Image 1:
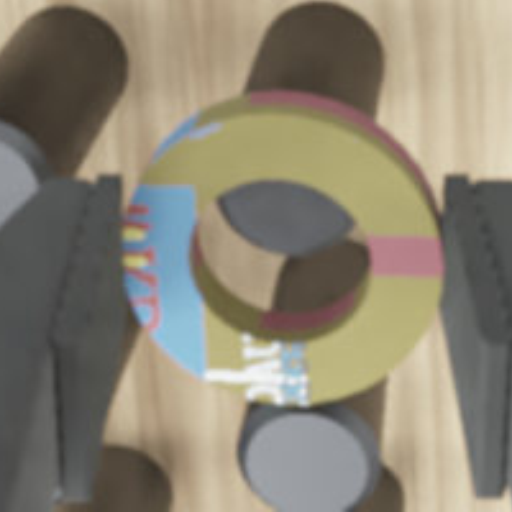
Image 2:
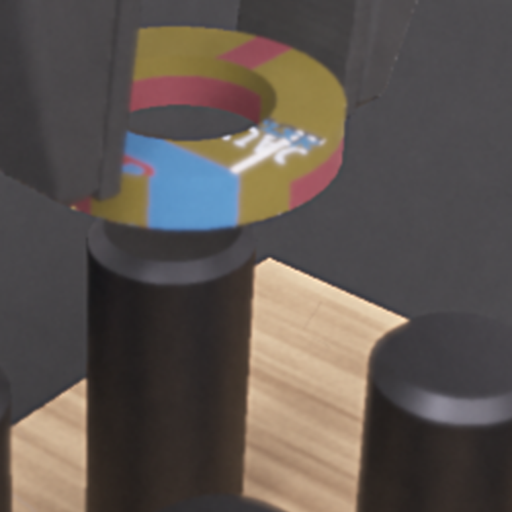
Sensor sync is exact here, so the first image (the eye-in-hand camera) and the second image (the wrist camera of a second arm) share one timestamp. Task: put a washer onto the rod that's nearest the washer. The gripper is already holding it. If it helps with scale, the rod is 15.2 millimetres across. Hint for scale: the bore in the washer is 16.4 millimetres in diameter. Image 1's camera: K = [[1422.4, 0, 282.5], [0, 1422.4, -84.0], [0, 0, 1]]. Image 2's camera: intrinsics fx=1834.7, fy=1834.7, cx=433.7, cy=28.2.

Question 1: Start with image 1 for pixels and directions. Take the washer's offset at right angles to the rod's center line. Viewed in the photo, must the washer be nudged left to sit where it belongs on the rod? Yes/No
Yes
